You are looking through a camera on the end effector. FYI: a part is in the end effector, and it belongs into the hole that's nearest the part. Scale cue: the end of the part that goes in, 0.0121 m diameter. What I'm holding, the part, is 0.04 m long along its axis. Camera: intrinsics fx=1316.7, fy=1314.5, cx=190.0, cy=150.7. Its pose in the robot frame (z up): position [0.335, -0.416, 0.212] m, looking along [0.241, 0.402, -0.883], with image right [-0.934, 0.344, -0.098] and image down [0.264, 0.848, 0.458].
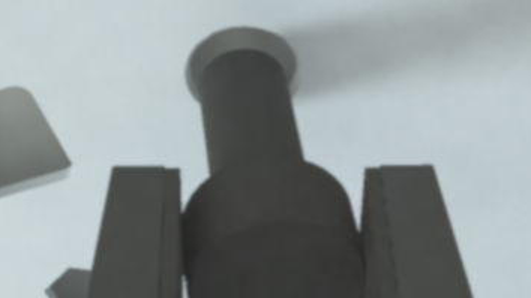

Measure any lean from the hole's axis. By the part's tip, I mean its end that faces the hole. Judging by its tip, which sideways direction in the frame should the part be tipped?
Right
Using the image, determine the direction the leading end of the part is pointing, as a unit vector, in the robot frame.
[0.09, -0.21, -0.97]
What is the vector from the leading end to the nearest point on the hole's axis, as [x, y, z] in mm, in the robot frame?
[-0.4, -0.6, 0.1]
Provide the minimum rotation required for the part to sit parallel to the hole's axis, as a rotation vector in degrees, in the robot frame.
[-1, 5, -1]
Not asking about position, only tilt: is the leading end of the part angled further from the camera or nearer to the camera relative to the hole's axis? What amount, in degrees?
Further, 3°
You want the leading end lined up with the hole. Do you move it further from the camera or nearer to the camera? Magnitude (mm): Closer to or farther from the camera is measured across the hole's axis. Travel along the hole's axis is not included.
Nearer, 0.7 mm
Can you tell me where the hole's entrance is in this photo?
[243, 73]
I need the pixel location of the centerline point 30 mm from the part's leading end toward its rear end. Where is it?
[267, 230]
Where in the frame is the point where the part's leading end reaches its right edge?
[287, 83]
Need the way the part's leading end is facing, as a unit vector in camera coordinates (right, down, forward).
[-0.07, -0.60, 0.80]
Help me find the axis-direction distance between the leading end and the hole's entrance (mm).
1.9 mm
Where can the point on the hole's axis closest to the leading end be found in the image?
[243, 82]
